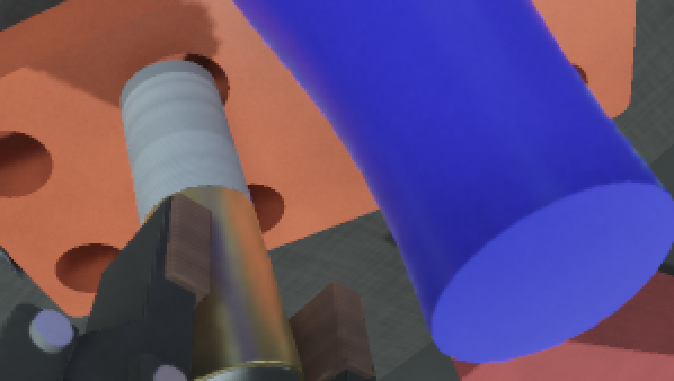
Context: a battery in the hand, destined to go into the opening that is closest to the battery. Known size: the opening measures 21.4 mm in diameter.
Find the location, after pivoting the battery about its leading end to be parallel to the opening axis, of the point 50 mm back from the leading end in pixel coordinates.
(204, 282)
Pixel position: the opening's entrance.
(181, 93)
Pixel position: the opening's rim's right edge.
(229, 84)
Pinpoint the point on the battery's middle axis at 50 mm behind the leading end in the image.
(214, 291)
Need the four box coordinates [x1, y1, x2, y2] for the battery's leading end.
[120, 58, 216, 132]
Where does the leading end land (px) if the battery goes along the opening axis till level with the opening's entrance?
(167, 86)
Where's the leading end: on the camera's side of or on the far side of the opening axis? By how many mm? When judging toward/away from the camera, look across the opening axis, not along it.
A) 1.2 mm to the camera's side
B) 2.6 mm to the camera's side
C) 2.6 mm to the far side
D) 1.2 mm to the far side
B
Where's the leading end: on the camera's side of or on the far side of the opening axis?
Camera's side
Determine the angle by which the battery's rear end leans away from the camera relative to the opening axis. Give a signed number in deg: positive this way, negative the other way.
3.6
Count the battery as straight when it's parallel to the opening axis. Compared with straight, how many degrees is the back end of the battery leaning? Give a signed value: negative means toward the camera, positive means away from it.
+3.6°
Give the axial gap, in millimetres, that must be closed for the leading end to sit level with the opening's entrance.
3.7 mm
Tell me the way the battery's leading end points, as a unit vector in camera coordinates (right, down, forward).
[-0.21, -0.74, 0.64]
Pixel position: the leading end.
(168, 97)
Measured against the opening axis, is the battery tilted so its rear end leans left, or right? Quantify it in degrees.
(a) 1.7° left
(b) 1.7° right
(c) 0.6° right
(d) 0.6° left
b
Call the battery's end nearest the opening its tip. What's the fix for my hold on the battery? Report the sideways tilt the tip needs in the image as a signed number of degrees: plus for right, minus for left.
1.7°
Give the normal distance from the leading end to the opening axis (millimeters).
3.9 mm
